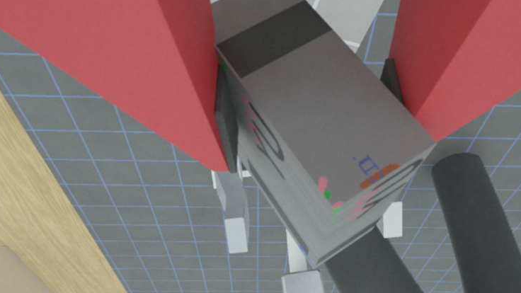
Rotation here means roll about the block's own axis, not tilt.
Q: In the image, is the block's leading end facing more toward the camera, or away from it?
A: away
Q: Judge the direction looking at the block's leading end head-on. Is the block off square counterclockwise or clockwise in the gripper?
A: clockwise
